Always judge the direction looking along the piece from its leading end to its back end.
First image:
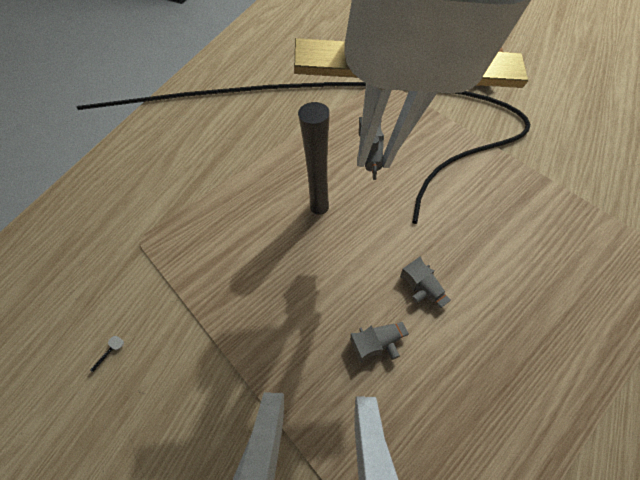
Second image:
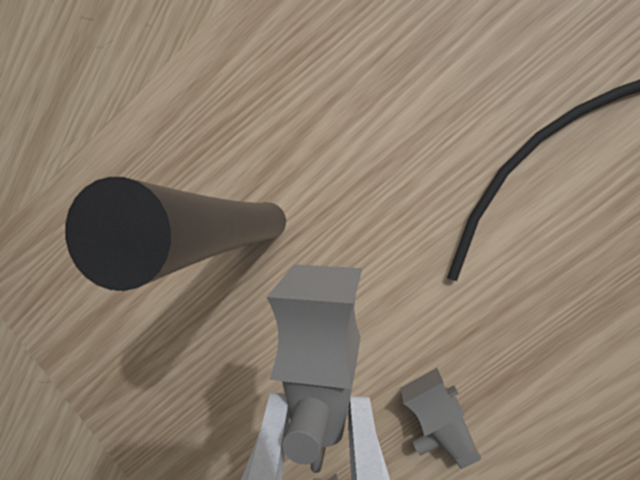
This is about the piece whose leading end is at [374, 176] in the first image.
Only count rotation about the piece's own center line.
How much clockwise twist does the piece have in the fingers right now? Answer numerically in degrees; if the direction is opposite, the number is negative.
-9
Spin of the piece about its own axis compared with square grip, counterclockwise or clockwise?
Counterclockwise
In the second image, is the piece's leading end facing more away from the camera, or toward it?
Away
